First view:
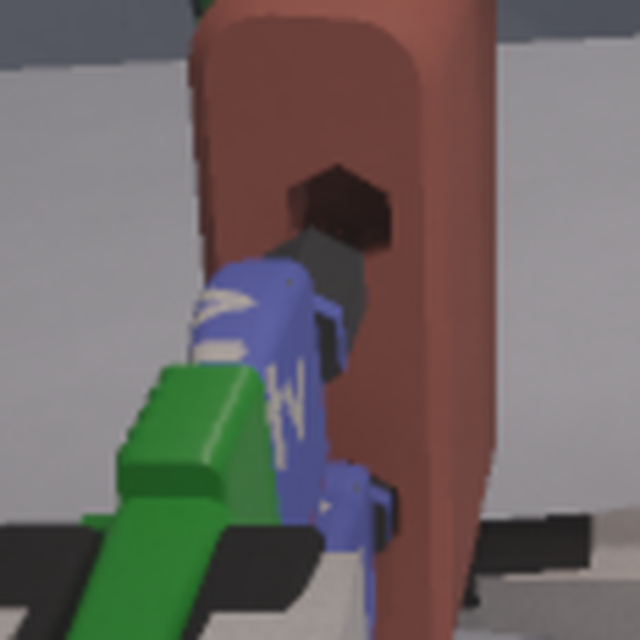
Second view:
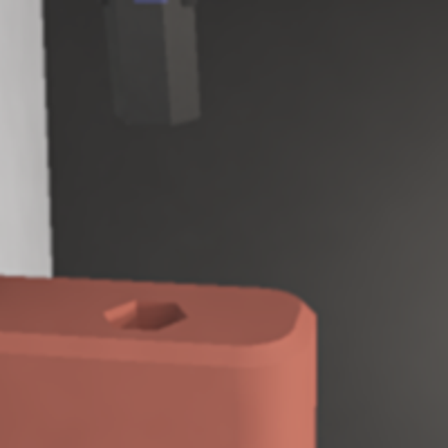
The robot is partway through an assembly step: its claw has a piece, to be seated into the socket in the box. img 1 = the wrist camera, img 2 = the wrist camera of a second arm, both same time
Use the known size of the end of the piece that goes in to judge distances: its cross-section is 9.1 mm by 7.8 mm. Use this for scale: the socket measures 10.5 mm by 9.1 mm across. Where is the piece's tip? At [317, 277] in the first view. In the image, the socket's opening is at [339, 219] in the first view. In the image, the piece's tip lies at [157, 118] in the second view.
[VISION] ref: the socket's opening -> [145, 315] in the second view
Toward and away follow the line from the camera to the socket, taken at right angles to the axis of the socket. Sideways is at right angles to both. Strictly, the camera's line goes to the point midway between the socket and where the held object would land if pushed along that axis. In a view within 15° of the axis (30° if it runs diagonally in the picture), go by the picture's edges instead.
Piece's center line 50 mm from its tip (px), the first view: [178, 598]
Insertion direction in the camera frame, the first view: [0.01, -0.51, 0.86]
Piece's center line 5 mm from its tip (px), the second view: [153, 65]
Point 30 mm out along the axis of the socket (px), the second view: [118, 35]
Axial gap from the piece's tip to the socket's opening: 23 mm
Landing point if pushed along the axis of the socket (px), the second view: [174, 323]
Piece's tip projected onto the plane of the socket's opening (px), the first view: [360, 177]
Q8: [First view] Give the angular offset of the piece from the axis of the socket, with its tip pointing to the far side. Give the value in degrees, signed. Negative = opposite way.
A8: 0
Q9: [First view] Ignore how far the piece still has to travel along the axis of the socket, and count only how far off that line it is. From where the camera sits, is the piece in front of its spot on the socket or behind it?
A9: in front
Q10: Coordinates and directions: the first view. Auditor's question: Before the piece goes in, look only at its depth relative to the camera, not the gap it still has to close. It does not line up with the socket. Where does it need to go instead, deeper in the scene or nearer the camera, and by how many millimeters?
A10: Deeper in the scene, 4 mm
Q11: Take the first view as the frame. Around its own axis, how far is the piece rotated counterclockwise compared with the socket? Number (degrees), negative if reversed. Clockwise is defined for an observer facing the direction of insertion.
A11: +3
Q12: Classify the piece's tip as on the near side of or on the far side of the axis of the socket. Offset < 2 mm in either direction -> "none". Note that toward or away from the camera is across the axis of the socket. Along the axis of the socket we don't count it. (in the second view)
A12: Near side
